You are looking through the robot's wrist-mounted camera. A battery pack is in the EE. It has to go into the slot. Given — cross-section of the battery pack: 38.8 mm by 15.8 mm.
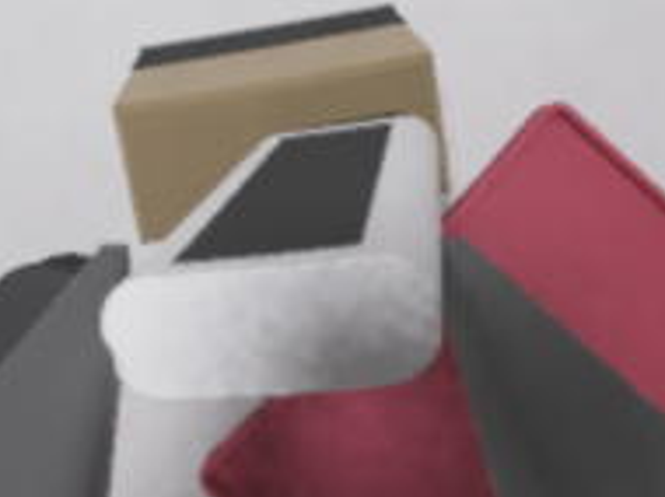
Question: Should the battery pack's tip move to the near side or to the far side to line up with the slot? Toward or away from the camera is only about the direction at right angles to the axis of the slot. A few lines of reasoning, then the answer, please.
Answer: Tip at [345, 162], slot at [339, 157]
Gap along the axis ≈ 25.6 mm
Pushed straight in, it lands at [335, 129]
Its miss has a component of 27.9 px to the near side
Scale that way ≈ 4.04 px/mm
Offset = 27.9 / 4.04 = 6.9 mm
Answer: far side
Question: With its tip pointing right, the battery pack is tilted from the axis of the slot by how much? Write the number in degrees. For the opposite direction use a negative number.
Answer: 8
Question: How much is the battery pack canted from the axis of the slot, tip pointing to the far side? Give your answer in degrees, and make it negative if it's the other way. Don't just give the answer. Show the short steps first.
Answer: Tip at [345, 162]
50 mm back along its center line: [317, 225]
If it were straight, that would be at [374, 254]
The difference has a component of 42.1 px to the near side
At about 5.7 px/mm, that's 42.1 / 5.7 = 7.4 mm
Its back end leans asin(7.4 / 50) = 9° that way, so its tip points to the far side
Answer: 9
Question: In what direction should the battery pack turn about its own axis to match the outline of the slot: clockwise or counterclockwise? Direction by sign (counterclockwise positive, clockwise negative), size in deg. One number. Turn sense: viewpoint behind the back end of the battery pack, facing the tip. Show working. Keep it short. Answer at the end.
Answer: Across its tip, its midline runs from [257, 173] to [435, 149]
Matched to the slot, that would run from [257, 174] to [435, 149]
So it's rolled about 0°
Answer: 0
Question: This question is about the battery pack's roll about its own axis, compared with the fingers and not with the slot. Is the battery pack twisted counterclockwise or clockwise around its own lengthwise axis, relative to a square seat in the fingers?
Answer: counterclockwise
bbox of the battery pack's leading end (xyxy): [257, 119, 435, 203]
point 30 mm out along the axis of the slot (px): [351, 200]
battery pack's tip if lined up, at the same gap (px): [349, 193]
